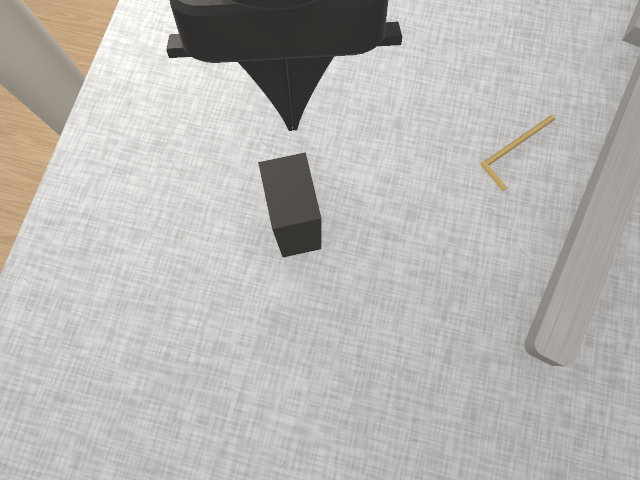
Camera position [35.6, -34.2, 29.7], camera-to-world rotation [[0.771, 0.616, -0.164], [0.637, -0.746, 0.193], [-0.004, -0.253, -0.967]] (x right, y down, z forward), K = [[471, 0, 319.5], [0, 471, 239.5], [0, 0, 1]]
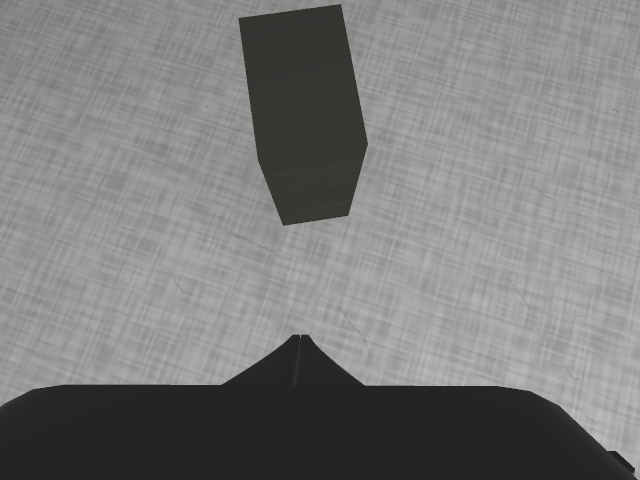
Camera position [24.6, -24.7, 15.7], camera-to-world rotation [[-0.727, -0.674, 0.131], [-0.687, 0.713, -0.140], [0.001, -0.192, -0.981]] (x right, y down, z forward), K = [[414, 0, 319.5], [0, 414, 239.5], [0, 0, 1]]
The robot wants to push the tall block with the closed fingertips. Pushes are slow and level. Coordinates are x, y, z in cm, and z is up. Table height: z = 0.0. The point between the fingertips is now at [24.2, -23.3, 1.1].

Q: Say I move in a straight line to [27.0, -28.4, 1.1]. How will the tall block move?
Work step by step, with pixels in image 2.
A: The push goes from [300, 358] to [340, 198].
In image 2, it goes mostly up.
The center of mass is at [305, 139]. Projected to the push's height, it's at [307, 165].
The push's line passes right of the center of mass.
Pushing up, right of the center of mass, turns it counterclockwise.
Answer: It slides, and turns counterclockwise by about 20° (seen from above).
